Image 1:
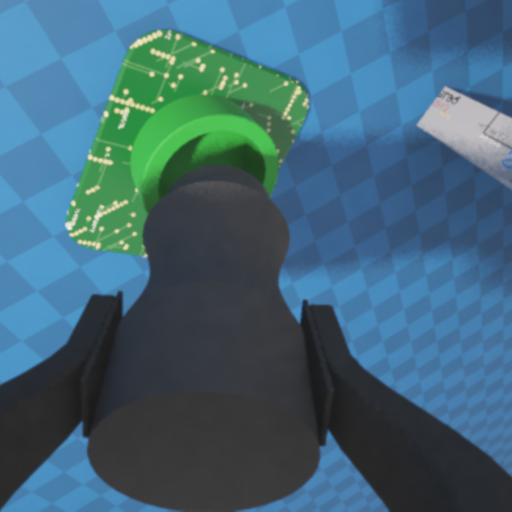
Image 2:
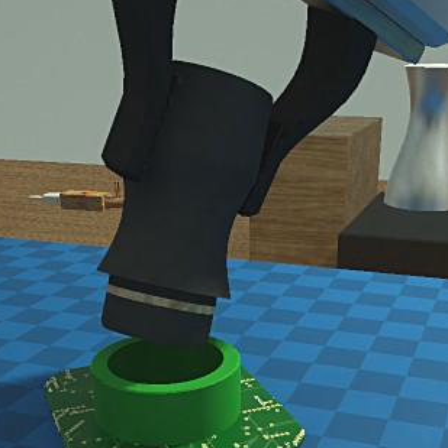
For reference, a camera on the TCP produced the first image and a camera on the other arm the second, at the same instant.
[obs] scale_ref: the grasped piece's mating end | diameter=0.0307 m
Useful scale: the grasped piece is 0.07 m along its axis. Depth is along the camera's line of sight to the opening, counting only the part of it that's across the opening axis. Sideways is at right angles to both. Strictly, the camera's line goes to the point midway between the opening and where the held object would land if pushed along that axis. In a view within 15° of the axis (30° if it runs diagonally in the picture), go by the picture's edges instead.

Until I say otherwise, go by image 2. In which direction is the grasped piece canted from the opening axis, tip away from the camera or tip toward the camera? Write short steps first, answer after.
If it were straight, the grasped piece would be seen about 68° from end-on
It's seen about 84° from end-on
Its back end leans 84 - 68 = 16° away from the camera, so its tip points toward the camera
=> toward
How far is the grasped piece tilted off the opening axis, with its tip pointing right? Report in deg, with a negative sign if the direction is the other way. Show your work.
Tip at (154, 335)
50 mm back along its center line: (189, 158)
If it were straight, that would be at (141, 153)
The difference has a component of 49.4 px right
At about 3.8 px/mm, that's 49.4 / 3.8 = 13.0 mm
Its back end leans asin(13.0 / 50) = 15° that way, so its tip points left
=> -15
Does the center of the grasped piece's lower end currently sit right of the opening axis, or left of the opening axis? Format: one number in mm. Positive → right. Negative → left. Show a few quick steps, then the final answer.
Tip at (154, 335), opening at (165, 359)
Gap along the axis ≈ 5.5 mm
Pushed straight in, it lands at (155, 353)
Its miss has a component of 10.1 px left
Scale that way ≈ 3.53 px/mm
Offset = 10.1 / 3.53 = 2.9 mm
=> -2.9
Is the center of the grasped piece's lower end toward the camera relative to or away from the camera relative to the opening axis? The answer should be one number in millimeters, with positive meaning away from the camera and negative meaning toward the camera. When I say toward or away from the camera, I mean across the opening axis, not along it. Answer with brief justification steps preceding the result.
Image 2: tip at (154, 335), opening at (165, 359)
Image 1: tip at (218, 207), opening at (214, 182)
Let g be the gap along the axis, d the offset away from image 2's camera, and s the offset to the right in image 2
s ≈ -2.9 mm
In image 2 it looks 6.8 mm out along the axis: 0.91 g + 0.4 d = 6.8
In image 1 it looks -3.0 mm across the axis (right is positive): -0.93 d - 0.38 s = -3.0
Solving: g = 5.5 mm, d = 4.4 mm
=> 4.4
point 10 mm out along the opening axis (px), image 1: (226, 200)
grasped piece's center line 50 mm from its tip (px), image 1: (209, 357)
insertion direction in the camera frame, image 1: [-0.37, -0.49, 0.79]
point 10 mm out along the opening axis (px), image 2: (163, 326)
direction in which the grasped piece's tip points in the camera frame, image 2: [-0.21, 0.97, 0.15]
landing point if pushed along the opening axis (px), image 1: (211, 197)
